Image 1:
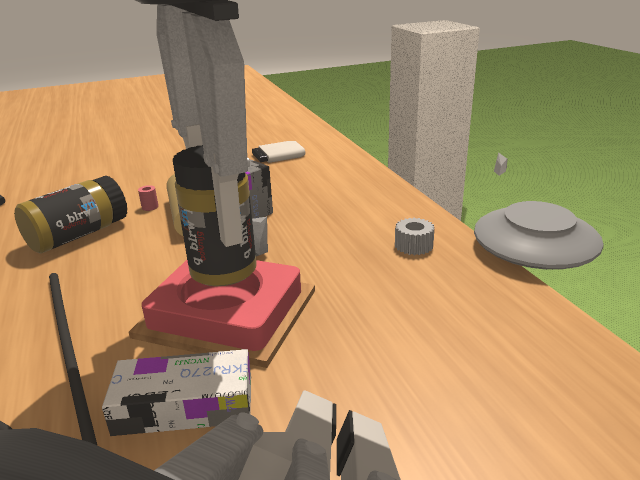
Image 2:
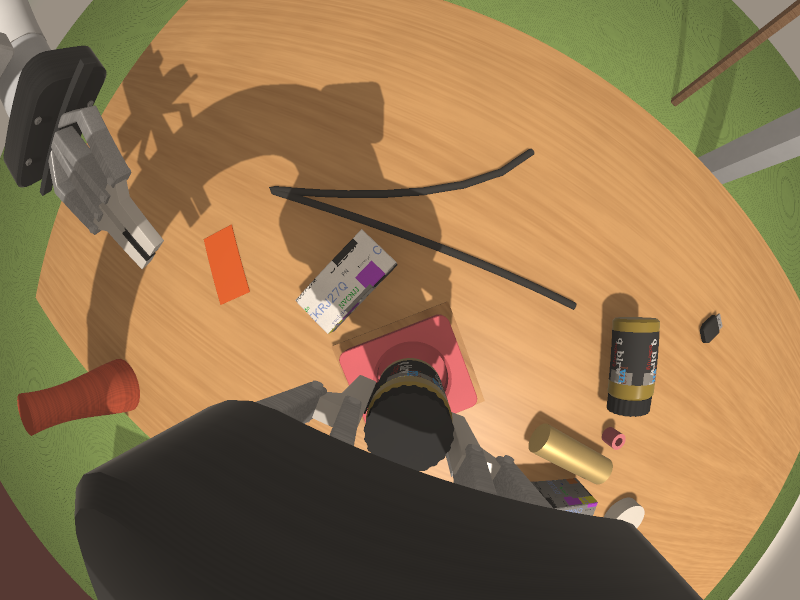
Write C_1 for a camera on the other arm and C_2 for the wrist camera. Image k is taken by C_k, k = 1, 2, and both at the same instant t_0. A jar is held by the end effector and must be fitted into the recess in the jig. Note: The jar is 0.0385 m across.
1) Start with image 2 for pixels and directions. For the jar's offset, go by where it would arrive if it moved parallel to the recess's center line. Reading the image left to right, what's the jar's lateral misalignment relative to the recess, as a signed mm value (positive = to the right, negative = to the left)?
-1.5 mm
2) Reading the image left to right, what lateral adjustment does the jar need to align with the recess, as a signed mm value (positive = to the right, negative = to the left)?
+1.5 mm
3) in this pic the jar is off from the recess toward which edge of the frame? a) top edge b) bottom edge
b
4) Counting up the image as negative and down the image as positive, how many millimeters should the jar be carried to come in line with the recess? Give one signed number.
-2.6 mm
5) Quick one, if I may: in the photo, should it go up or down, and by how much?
Up, 2.6 mm
